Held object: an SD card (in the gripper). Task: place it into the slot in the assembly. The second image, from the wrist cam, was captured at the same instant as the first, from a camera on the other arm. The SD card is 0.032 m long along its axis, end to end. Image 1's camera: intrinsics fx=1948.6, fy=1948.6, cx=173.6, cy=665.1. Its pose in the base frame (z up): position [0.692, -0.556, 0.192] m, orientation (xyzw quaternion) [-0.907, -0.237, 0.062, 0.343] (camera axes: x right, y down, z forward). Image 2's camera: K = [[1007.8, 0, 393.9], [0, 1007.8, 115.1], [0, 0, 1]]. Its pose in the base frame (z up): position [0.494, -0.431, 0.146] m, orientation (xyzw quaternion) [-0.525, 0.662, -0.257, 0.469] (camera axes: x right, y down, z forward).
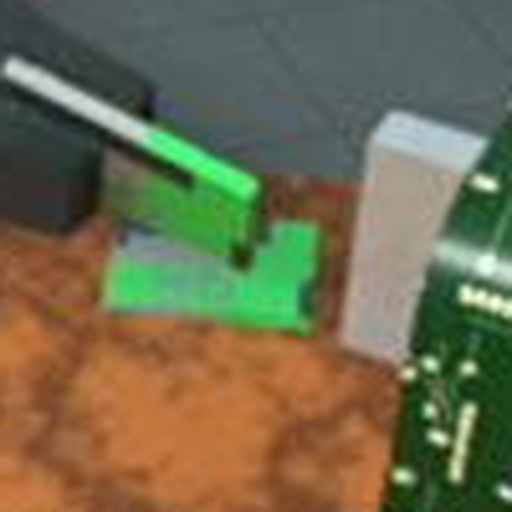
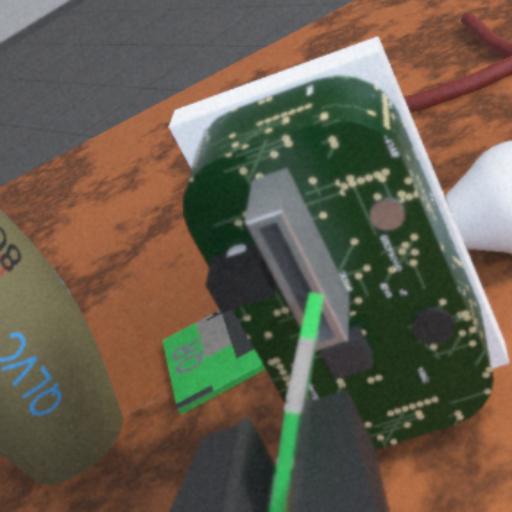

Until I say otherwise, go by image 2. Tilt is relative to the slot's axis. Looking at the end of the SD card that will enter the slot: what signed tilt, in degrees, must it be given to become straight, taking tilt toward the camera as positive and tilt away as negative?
10°
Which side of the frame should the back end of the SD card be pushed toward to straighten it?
Right
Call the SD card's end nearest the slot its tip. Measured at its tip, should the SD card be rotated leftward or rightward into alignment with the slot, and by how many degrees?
Leftward, 4°
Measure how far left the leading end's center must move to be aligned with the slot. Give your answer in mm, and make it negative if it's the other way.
+2.2
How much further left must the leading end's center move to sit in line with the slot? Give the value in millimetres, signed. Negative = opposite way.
+2.2
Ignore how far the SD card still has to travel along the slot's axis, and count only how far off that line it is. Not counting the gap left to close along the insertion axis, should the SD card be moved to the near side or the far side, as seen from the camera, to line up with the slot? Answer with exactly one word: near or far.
near
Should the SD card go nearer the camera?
Yes
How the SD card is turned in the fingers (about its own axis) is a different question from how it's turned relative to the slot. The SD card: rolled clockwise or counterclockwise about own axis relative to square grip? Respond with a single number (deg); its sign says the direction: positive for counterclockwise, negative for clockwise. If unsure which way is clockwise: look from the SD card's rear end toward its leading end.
-30
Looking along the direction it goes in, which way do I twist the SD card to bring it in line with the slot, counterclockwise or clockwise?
Twist it 30° counterclockwise.
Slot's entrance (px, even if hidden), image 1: [363, 231]
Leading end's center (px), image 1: [252, 231]
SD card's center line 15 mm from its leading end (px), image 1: [141, 174]
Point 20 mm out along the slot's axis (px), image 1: [206, 178]
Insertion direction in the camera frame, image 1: [0.89, 0.37, -0.26]
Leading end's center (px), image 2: [306, 362]
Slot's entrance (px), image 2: [298, 284]
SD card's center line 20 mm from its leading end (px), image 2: [291, 437]
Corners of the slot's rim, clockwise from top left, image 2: [258, 228], [276, 222], [335, 337], [318, 343]
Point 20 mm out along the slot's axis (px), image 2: [291, 365]
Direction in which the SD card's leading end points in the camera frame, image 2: [0.02, -0.28, 0.96]
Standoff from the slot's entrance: 13.6 mm
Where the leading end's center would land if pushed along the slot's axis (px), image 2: [309, 308]
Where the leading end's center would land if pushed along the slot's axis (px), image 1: [358, 267]
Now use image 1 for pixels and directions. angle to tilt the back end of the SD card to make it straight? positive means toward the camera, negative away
-7°
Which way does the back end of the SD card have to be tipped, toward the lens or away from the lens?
Away from the lens
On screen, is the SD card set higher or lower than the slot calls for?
lower
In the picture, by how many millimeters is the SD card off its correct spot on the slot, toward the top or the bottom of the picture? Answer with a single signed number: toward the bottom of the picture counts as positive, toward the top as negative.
+4.1 mm
